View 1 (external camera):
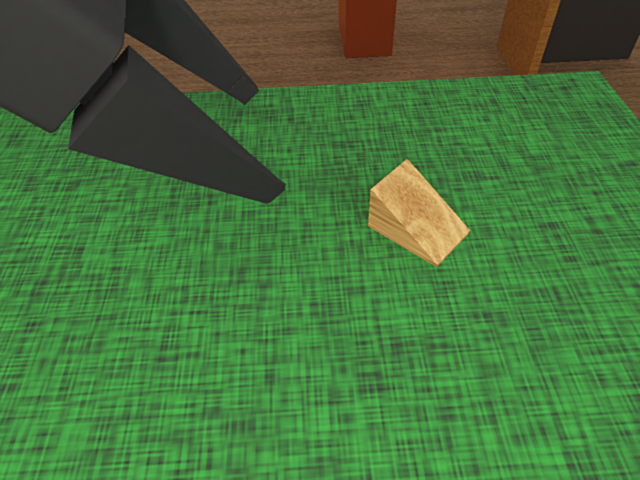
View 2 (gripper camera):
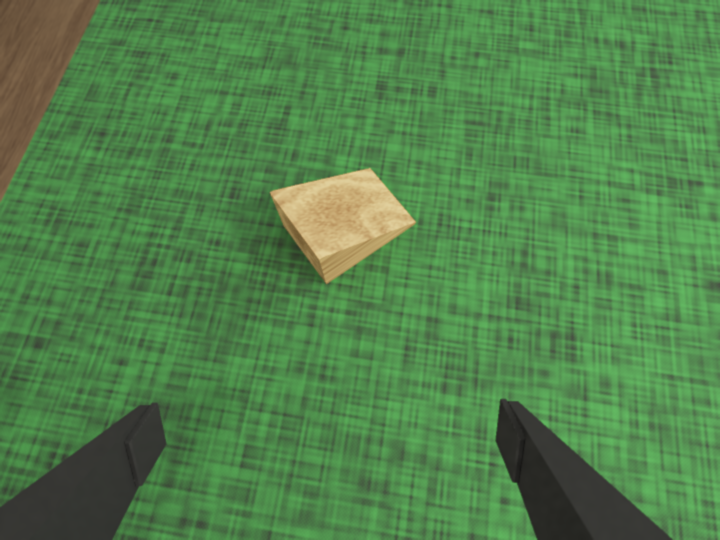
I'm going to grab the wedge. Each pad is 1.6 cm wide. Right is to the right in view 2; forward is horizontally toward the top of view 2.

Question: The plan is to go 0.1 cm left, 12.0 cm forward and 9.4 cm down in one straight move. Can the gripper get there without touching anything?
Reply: Yes
